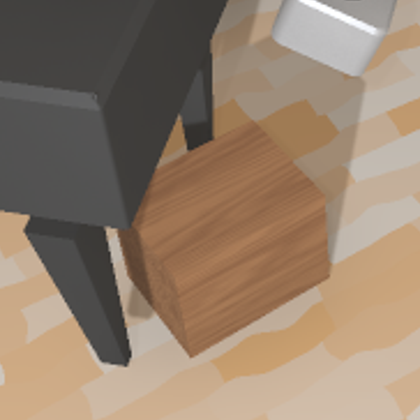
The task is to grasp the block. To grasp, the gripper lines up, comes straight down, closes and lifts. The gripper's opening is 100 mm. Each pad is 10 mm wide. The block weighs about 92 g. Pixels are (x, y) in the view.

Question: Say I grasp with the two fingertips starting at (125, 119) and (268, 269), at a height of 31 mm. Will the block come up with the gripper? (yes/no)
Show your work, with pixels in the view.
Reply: Way in: clear.
The fingers overlap it by 19 mm from their tips.
Width at the pads: 48 mm
Once gripped, the pads press on it head-on.
Weight: about 92 g
Center of mass: (222, 237), 2 mm horizontally from the middle of where it's gripped
The pads can hold that.
Answer: yes
